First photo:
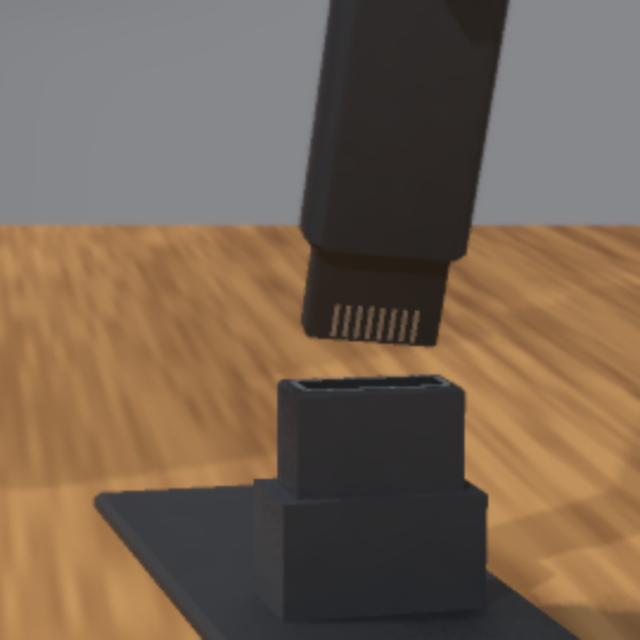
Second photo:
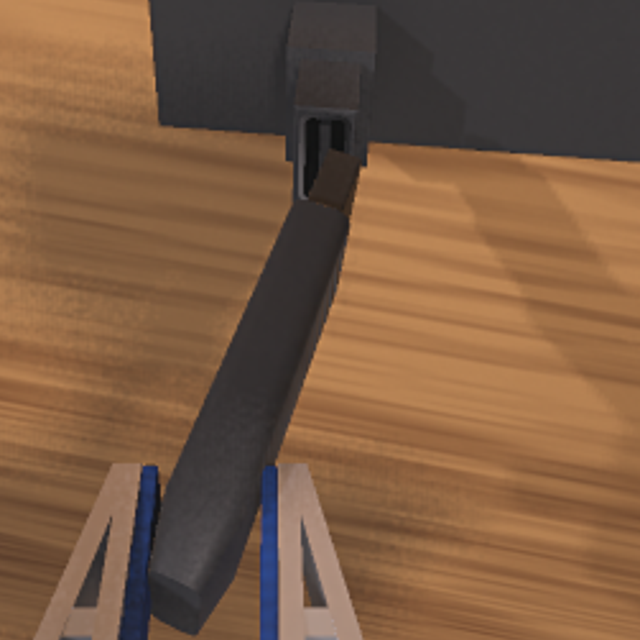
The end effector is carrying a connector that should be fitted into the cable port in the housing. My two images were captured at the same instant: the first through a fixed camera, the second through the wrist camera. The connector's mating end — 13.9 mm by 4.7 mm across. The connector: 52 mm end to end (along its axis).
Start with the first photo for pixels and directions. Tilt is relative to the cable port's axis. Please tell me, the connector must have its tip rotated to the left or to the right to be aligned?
To the right.
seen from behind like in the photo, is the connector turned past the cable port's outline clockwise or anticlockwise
clockwise
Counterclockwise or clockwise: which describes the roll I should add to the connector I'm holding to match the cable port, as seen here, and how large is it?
Counterclockwise, 6°.
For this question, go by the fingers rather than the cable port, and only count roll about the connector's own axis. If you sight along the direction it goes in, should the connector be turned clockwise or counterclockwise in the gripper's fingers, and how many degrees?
Counterclockwise, 5 degrees
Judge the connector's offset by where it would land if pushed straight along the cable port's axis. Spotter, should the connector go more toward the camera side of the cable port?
Yes
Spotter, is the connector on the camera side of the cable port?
No
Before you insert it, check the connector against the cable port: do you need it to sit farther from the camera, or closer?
Closer
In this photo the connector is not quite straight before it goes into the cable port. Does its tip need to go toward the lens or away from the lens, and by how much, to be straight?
Toward the lens, 12°
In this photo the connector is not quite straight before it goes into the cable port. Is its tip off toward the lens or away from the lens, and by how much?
Away from the lens, 12°
